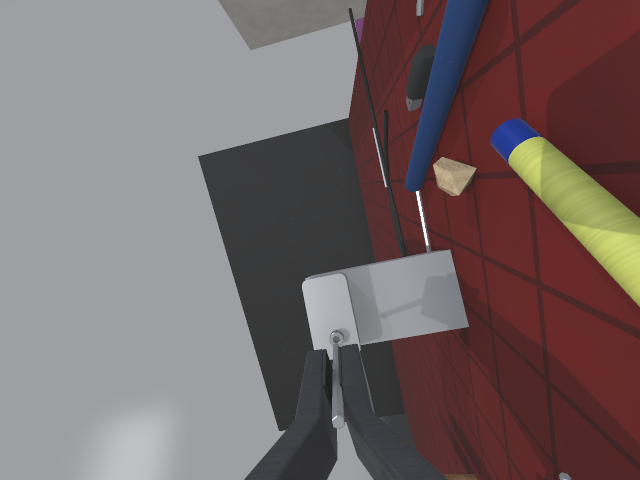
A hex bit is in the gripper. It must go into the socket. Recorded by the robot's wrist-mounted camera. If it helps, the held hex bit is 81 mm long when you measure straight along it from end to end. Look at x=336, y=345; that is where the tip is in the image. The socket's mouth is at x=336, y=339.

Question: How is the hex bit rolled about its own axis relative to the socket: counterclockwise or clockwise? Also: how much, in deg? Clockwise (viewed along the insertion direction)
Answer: Can't tell exactly from this view: somewhere between 33 deg clockwise and 5 deg counterclockwise. I'd look again from closer, or from another side.

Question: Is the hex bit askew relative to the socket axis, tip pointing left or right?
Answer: Left

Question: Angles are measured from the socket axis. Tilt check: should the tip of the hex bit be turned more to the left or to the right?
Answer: right

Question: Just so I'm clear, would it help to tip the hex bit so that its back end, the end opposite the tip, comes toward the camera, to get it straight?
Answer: No

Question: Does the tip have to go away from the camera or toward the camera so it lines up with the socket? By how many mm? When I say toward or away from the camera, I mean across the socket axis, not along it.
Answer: 0.2 mm away
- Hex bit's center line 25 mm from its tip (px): x=336, y=359
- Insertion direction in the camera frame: [0.12, 0.07, 0.99]
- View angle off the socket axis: 16 deg
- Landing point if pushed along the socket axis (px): x=337, y=339
